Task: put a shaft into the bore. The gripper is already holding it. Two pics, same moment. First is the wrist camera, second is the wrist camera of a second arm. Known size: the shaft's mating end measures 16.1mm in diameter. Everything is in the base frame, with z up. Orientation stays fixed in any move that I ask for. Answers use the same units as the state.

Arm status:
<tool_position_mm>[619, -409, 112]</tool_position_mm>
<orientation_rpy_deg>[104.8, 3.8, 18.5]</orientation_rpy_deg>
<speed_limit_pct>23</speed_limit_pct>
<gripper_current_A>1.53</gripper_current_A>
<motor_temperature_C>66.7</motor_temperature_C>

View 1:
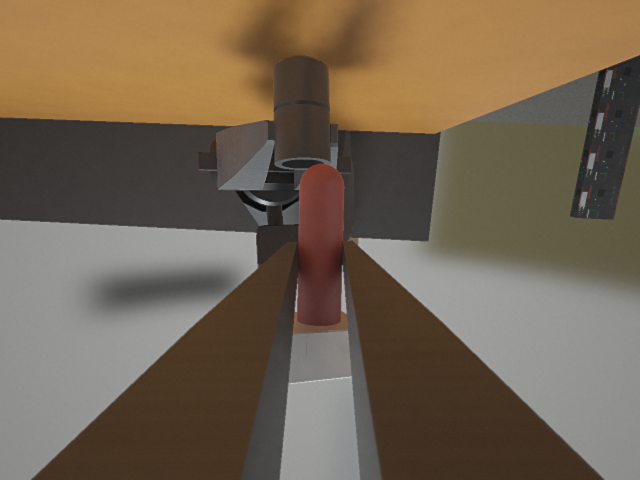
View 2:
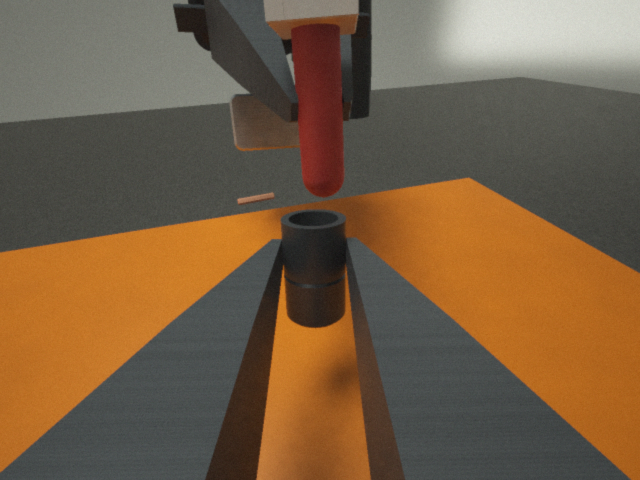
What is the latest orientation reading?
[104.8, 3.8, 18.5]

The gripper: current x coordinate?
619
